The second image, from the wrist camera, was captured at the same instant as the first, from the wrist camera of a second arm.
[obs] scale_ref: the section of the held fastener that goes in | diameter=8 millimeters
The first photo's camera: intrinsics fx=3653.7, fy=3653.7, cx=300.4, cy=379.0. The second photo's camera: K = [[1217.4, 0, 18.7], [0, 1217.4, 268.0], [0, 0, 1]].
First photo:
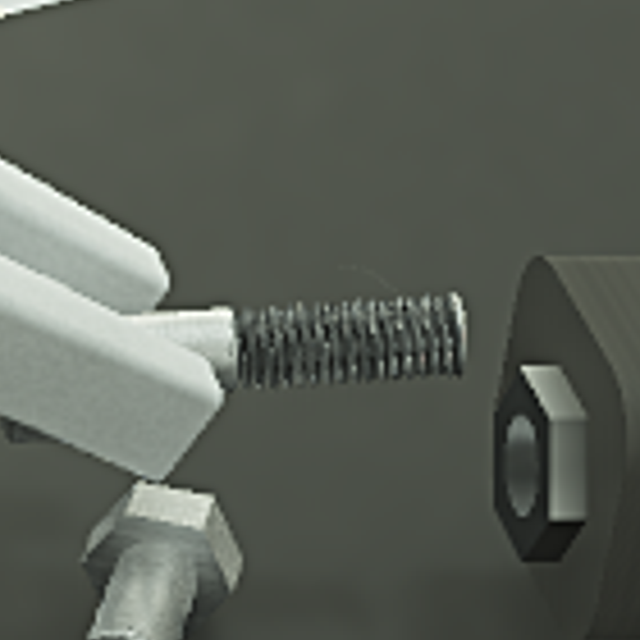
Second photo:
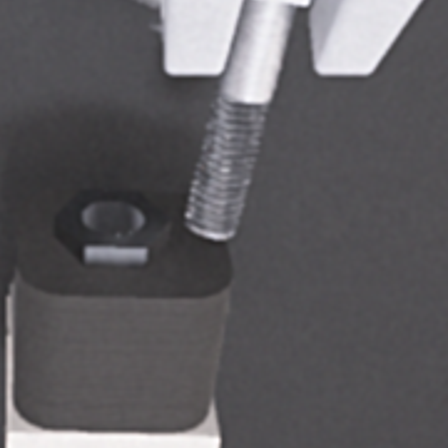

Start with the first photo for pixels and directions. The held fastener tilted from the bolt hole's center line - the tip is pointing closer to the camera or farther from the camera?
Closer
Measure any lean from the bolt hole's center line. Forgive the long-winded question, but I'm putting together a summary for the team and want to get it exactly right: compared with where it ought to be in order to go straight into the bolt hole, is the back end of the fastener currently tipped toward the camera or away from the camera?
Away
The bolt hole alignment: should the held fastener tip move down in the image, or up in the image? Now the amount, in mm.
12.0 mm down
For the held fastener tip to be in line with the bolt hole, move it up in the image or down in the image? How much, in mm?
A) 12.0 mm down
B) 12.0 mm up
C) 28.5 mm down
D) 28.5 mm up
A
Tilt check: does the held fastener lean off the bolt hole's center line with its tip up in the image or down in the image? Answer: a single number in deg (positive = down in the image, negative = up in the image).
-3
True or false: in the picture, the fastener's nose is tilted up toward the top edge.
True
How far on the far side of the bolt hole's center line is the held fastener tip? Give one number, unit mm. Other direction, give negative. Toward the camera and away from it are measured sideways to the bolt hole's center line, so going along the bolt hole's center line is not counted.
8.9
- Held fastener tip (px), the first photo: (459, 335)
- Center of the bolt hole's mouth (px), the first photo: (521, 465)
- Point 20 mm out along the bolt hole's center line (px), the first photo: (310, 468)
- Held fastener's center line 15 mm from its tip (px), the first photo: (300, 346)
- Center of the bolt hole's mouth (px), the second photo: (113, 218)
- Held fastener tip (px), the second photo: (210, 226)
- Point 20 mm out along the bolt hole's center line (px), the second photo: (123, 103)
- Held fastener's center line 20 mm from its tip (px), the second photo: (242, 100)
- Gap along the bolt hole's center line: 2.8 mm
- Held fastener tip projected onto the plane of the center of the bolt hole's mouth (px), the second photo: (207, 241)
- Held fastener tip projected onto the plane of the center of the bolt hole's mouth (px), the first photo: (488, 335)
